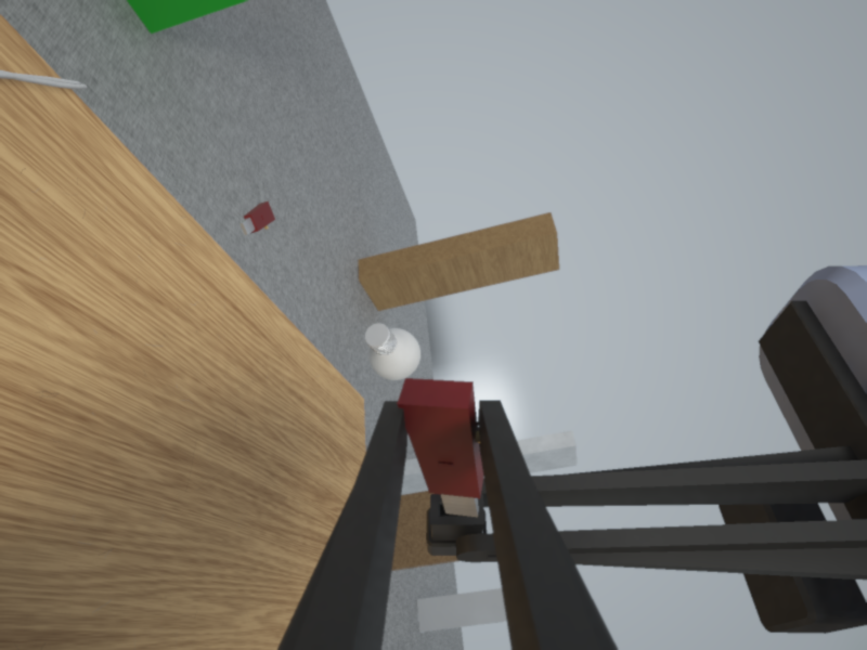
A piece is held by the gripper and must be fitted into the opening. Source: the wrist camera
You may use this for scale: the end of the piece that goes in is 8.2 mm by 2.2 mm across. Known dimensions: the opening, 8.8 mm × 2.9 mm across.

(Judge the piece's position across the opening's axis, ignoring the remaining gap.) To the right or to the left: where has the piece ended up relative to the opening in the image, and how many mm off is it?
To the right, 1 mm
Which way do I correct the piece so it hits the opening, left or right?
left
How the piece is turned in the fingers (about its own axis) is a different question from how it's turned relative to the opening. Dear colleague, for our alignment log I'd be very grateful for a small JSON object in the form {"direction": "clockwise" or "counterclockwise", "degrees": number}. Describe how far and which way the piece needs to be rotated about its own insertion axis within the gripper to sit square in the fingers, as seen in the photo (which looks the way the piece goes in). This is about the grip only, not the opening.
{"direction": "counterclockwise", "degrees": 11.7}
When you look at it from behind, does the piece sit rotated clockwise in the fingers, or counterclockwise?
clockwise
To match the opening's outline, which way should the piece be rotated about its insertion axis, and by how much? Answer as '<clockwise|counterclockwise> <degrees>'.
counterclockwise 11.0
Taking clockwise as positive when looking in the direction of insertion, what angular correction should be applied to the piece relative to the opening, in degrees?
-11.0°
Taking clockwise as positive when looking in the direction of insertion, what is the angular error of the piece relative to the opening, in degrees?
11.0°
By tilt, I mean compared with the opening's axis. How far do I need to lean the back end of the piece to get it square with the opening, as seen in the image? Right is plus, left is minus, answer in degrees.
8.4°
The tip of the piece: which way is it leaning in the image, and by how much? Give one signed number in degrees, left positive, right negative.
-8.4°
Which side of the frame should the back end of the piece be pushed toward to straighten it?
Right
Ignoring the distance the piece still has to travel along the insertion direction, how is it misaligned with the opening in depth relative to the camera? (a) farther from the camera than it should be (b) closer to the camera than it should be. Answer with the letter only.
b
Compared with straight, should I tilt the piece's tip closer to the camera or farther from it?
Farther from the camera.
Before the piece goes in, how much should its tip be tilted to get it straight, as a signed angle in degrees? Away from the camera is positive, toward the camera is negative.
+9.2°
